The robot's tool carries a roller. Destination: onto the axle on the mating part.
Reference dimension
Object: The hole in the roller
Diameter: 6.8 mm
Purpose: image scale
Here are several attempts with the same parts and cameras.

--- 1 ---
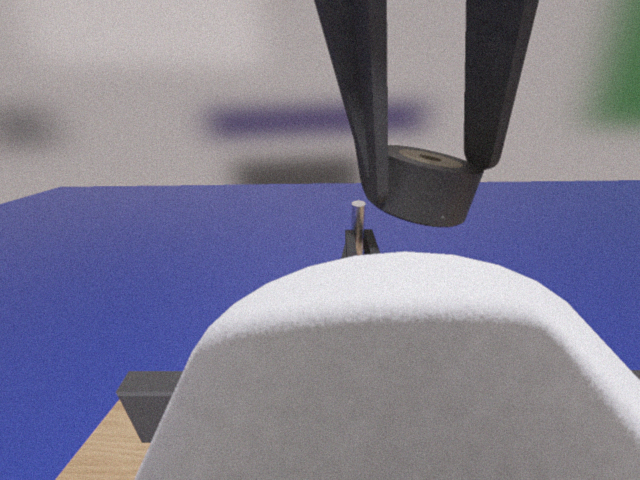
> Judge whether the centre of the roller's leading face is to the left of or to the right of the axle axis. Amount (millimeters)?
Right, 19 mm
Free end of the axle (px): (358, 203)
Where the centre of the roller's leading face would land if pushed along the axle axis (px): (410, 240)

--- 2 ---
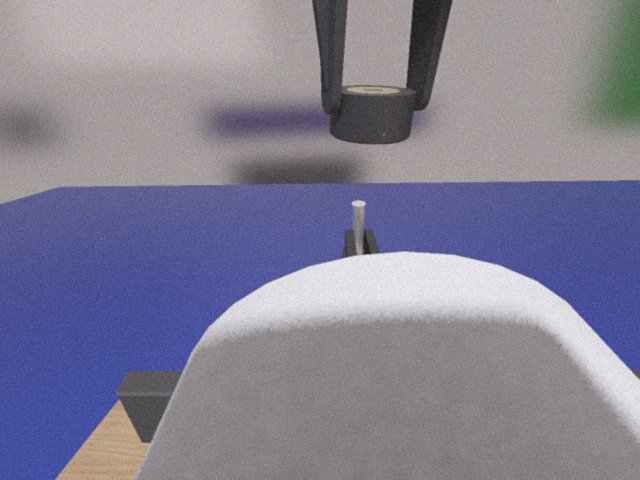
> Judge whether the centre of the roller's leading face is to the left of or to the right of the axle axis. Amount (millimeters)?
Right, 3 mm
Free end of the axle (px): (358, 203)
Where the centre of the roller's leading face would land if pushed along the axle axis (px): (366, 197)

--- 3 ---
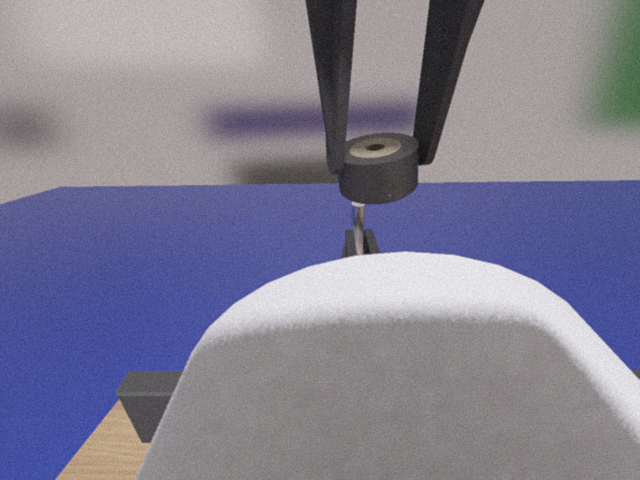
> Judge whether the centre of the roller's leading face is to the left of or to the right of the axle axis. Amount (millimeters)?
Right, 7 mm
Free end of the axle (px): (358, 203)
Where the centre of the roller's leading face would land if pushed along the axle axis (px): (376, 204)

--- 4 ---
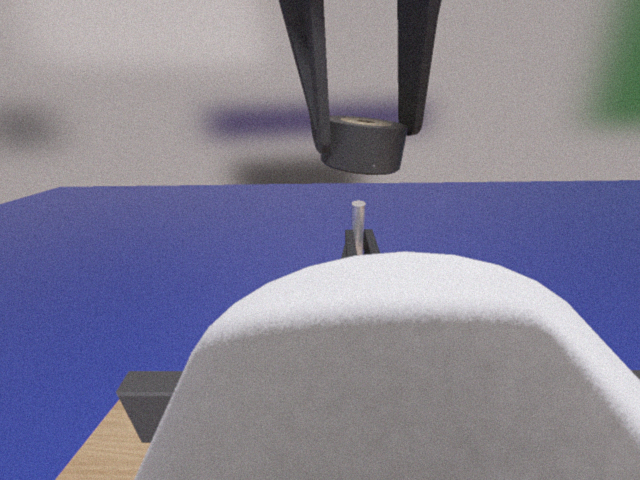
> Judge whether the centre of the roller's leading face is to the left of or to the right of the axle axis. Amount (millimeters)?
0 mm
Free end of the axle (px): (358, 203)
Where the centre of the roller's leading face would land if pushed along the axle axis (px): (358, 203)

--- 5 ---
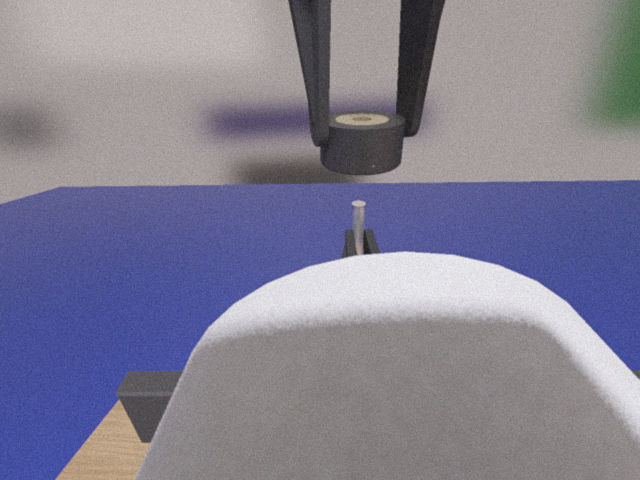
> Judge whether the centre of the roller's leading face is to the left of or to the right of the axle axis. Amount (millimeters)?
0 mm
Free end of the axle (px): (358, 203)
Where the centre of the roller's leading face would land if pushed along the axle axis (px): (358, 203)

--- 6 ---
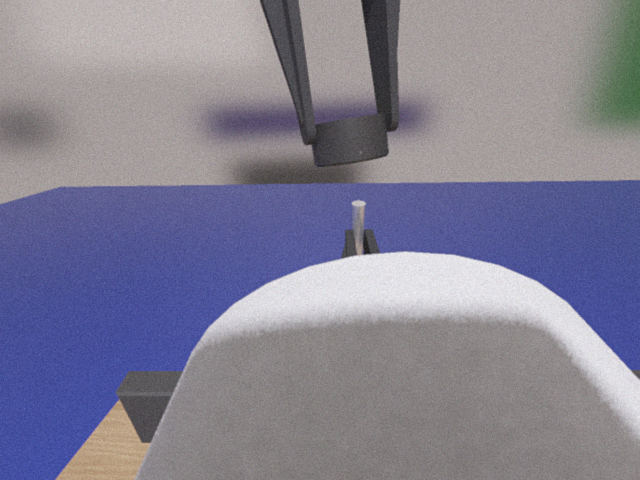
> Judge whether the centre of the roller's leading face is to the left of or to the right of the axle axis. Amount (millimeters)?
Left, 3 mm
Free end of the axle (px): (358, 203)
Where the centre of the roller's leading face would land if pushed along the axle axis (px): (350, 194)

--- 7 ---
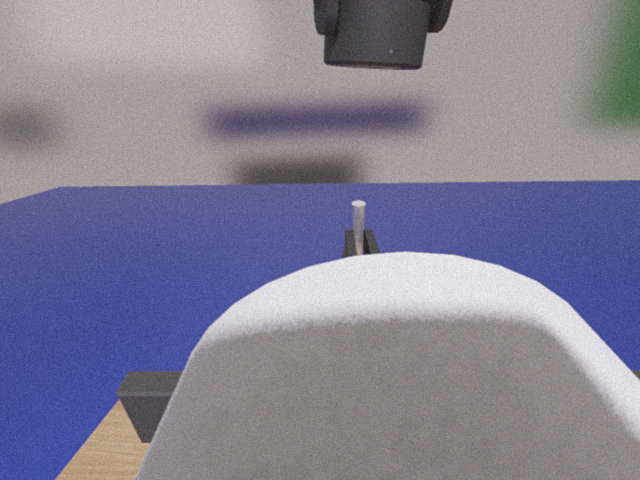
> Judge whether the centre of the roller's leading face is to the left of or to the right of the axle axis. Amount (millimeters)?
Right, 2 mm
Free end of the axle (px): (358, 203)
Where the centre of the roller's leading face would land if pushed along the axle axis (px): (364, 210)

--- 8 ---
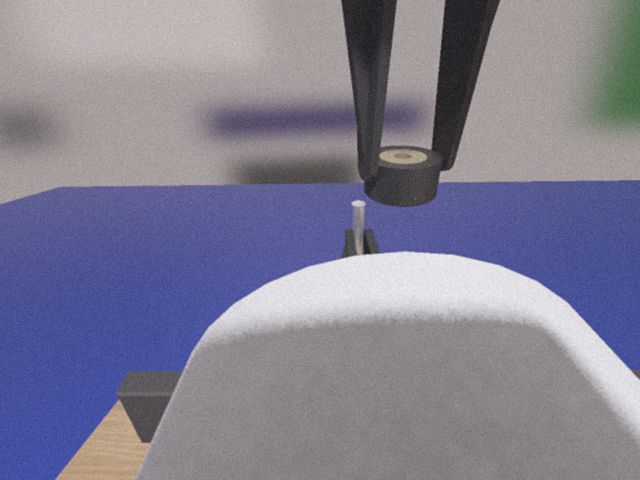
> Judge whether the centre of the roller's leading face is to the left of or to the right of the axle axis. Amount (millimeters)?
Right, 16 mm
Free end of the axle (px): (358, 203)
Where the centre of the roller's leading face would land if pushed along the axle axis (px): (399, 193)
